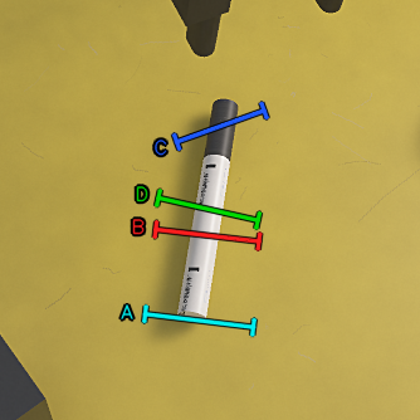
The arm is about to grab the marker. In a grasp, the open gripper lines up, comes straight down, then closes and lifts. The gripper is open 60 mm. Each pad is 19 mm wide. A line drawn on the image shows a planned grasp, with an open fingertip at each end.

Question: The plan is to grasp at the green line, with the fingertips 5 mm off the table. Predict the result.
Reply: It slips out as the fingers close.
